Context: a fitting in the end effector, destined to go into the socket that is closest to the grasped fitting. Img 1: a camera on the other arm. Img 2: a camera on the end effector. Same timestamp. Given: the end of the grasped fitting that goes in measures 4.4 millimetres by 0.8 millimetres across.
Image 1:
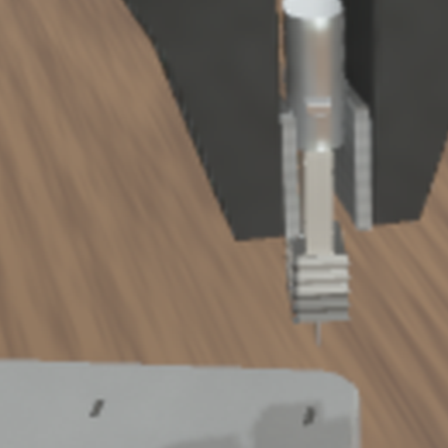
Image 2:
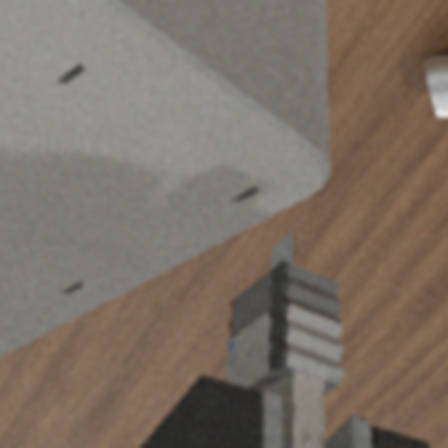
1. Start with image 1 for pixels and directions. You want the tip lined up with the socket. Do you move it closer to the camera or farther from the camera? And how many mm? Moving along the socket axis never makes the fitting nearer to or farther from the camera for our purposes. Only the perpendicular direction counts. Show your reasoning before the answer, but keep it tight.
Image 1: tip at (317, 339), socket at (310, 415)
Image 2: tip at (284, 240), socket at (245, 194)
Let g be the gap along the axis, d the offset away from image 1's camera, and s the offset to the right in image 1
s ≈ 1.5 mm
In image 1 it looks 10.8 mm out along the axis: 0.84 g + 0.54 d = 10.8
In image 2 it looks 4.6 mm out along the axis: 0.84 g - 0.44 d + 0.31 s = 4.6
Solving: g = 8.5 mm, d = 6.8 mm
Answer: 6.8 mm closer
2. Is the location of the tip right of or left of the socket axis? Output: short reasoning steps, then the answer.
Tip at (317, 339), socket at (310, 415)
Gap along the axis ≈ 8.5 mm
Pushed straight in, it lands at (319, 390)
Its miss has a component of 10.5 px right
Scale that way ≈ 7.04 px/mm
Offset = 10.5 / 7.04 = 1.5 mm
Answer: right
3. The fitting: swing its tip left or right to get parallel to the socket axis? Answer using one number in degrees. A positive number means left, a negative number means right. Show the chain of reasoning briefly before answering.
Tip at (317, 339)
30 mm back along its center line: (314, 145)
If it were straight, that would be at (310, 145)
The difference has a component of 4.0 px right
At about 7.5 px/mm, that's 4.0 / 7.5 = 0.5 mm
Its tail end leans asin(0.5 / 30) = 1° that way, so its tip points left
Answer: -1
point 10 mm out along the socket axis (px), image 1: (307, 354)
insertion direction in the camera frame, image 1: [0.01, 0.87, 0.49]
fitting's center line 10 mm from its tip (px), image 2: (283, 330)
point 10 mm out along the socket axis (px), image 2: (240, 271)
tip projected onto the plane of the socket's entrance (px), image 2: (286, 176)
